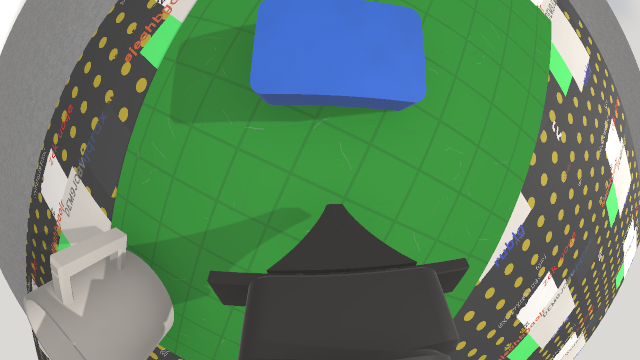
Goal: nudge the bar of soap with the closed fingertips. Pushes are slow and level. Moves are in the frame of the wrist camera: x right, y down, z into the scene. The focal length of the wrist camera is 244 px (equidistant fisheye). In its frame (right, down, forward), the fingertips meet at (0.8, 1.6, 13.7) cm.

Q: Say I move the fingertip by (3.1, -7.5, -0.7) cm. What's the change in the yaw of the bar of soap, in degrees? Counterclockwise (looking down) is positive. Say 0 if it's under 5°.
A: 20
